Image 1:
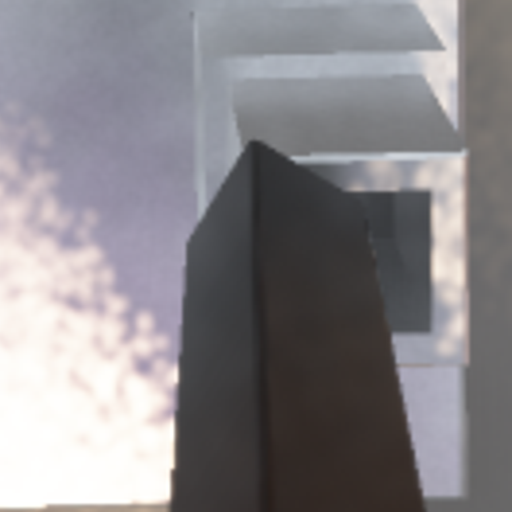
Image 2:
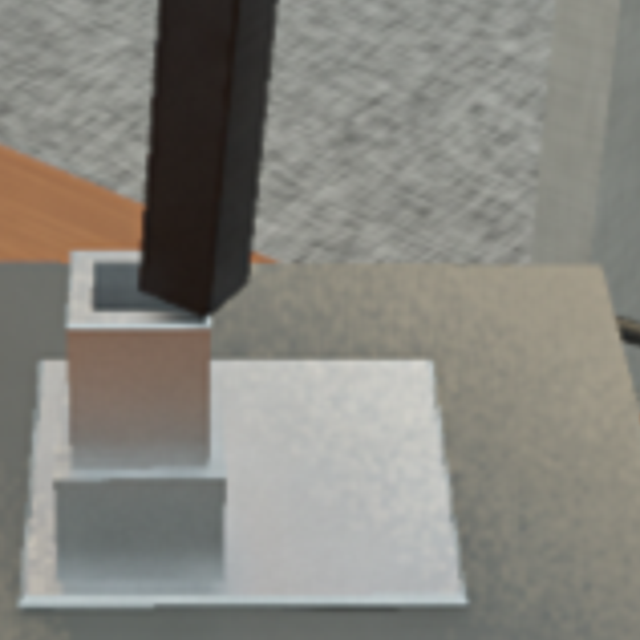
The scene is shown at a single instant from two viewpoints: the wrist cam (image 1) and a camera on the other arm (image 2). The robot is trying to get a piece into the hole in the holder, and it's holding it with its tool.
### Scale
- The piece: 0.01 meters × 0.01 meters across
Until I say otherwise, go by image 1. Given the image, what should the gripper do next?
Tilt the piece's tail end 3 degrees right and 3 degrees away from the camera, pivoting on its leading end. Roll it 32 degrees counterclockwise, as seen from its tail end. Move the piece 0.005 m right and 0.006 m away from the camera. Then slide it straight in.
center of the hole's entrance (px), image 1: [357, 263]
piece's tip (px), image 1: [275, 227]
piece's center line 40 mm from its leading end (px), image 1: [290, 468]
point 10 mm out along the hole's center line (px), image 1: [376, 316]
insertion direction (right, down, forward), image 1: [0.01, -0.14, 0.99]
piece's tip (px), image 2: [193, 285]
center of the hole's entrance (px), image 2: [139, 286]
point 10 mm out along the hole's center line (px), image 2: [139, 214]
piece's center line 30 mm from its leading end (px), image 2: [213, 61]
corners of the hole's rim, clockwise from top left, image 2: [93, 260], [187, 261], [187, 312], [90, 312]
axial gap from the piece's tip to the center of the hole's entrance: 0.003 m
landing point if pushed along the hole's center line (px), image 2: [193, 305]
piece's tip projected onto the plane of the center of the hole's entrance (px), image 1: [272, 213]
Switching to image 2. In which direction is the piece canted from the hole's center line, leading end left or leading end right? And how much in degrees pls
left, 4 degrees
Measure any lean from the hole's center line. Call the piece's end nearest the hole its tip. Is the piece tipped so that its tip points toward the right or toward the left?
Its tip points toward the left.
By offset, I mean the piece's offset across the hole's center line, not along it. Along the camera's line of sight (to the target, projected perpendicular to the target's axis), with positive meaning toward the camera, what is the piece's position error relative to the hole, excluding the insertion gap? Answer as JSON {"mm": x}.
{"mm": 4}
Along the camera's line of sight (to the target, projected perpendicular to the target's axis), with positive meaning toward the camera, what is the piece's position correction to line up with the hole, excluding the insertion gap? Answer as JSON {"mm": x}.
{"mm": -4}
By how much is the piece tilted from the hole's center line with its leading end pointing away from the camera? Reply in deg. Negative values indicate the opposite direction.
2
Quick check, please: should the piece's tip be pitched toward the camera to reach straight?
Yes
